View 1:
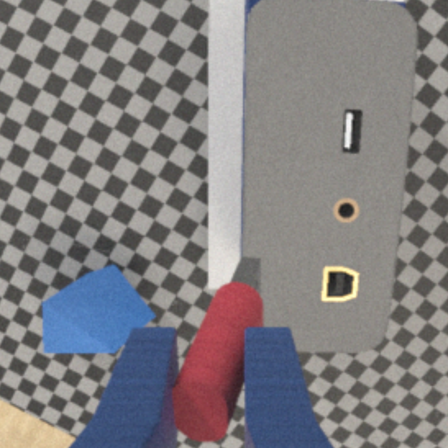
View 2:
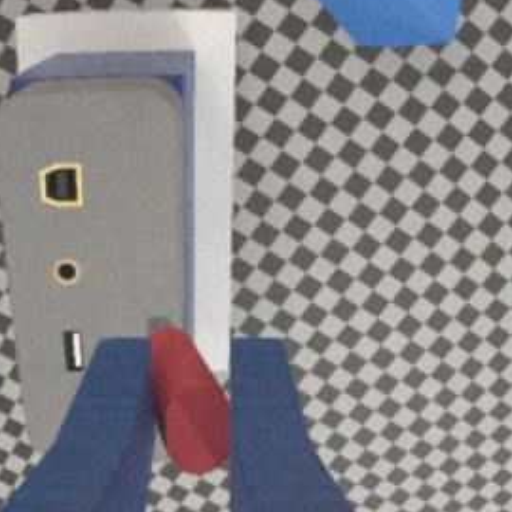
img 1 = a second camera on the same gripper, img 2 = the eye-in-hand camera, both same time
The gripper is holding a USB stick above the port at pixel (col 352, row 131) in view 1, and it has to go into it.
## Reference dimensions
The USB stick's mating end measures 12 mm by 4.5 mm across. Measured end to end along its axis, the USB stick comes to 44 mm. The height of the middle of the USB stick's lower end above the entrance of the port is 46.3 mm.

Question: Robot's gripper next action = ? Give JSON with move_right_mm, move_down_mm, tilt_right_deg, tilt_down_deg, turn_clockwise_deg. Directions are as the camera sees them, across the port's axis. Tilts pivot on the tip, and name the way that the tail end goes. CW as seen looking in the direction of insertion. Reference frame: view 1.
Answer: {"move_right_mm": 27.8, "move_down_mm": -25.5, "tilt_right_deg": 13, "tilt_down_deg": -9, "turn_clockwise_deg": 1}
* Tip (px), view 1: x=251, y=280
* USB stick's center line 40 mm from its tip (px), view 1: x=204, y=399
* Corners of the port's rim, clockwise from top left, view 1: x=344, y=108, x=362, y=110, x=359, y=153, x=341, y=152
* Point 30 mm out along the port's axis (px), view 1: x=371, y=154
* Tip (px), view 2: x=159, y=345
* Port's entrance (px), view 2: x=73, y=351
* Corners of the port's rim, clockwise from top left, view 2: x=62, y=330, x=80, y=330, x=84, y=371, x=66, y=371
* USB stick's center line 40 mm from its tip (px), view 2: x=195, y=422
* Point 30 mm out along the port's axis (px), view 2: x=52, y=410
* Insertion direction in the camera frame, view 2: [0.00, -0.54, 0.84]
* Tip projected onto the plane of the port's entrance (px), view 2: x=173, y=261
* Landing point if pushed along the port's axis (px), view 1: x=249, y=217
